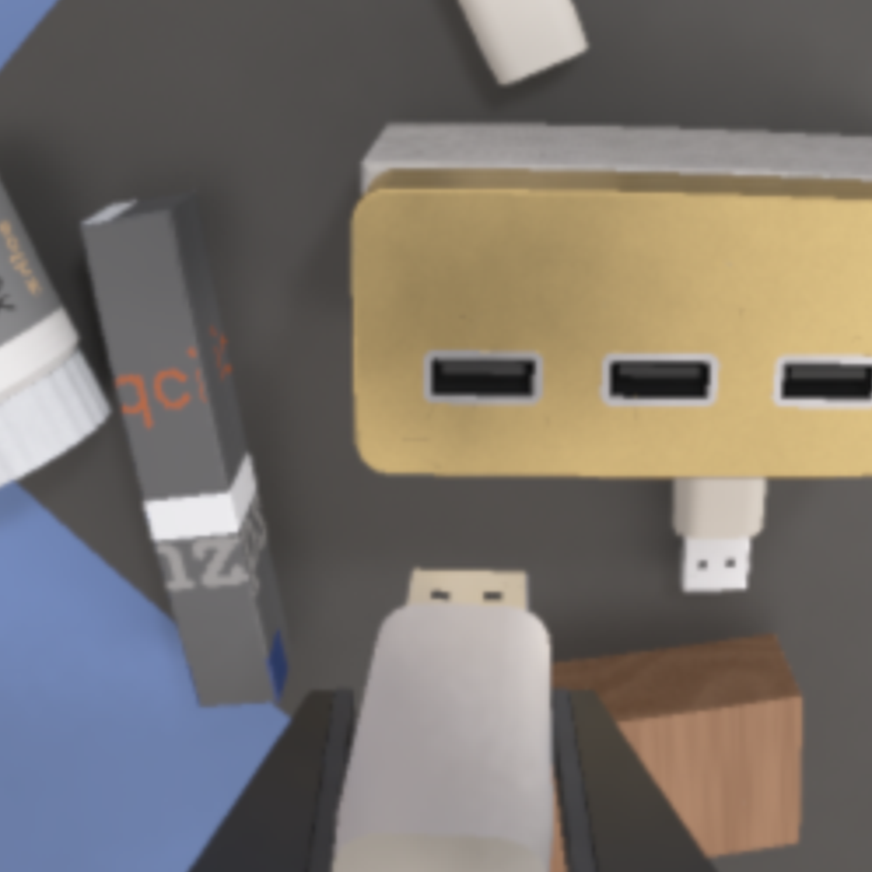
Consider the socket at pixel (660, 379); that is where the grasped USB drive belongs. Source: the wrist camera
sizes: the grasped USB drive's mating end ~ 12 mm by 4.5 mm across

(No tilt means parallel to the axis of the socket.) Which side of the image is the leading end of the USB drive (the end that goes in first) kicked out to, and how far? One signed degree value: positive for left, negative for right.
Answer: -2°

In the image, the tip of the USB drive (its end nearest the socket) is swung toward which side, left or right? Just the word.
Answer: right

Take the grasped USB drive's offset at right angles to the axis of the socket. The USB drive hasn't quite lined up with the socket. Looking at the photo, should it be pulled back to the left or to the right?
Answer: It should be pulled back to the right.

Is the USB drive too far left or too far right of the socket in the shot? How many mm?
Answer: Left, 25.3 mm

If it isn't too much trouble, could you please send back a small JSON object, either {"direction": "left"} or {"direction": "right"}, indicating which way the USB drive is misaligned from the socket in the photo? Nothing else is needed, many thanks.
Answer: {"direction": "left"}

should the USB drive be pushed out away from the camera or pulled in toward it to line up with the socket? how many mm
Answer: pulled in toward the camera, 11.1 mm

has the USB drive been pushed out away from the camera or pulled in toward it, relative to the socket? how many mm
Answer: pushed out away from the camera, 11.1 mm

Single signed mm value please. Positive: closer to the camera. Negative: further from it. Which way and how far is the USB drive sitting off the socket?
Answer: -11.1
